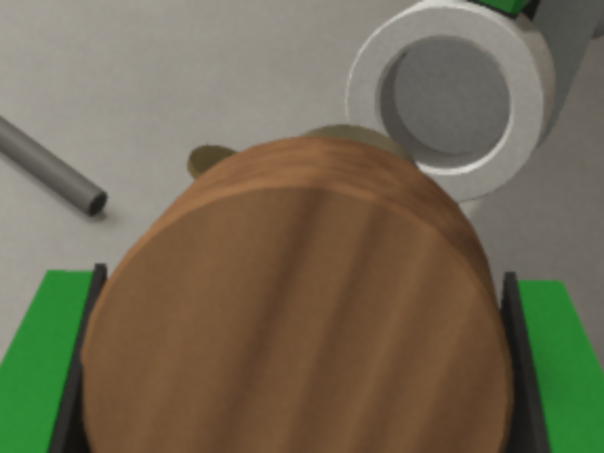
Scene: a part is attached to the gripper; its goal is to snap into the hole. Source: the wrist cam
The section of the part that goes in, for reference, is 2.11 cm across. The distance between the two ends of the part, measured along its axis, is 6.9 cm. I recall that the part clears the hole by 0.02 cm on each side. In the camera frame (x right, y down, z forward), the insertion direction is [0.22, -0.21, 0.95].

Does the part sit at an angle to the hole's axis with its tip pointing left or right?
Left
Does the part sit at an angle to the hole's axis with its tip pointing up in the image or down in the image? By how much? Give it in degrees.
Down, 2.9°
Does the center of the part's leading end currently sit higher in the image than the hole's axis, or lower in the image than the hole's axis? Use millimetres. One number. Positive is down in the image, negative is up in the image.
2.2
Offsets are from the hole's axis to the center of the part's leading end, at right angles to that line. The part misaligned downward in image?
Yes
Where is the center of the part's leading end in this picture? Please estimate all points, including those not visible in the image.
(343, 209)
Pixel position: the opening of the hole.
(443, 105)
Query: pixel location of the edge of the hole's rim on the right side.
(510, 108)
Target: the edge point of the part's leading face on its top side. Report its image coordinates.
(343, 138)
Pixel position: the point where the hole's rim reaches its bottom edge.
(442, 170)
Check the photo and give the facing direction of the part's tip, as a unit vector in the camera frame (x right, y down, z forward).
[0.06, -0.16, 0.99]
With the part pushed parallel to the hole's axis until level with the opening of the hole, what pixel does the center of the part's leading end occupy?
(426, 118)
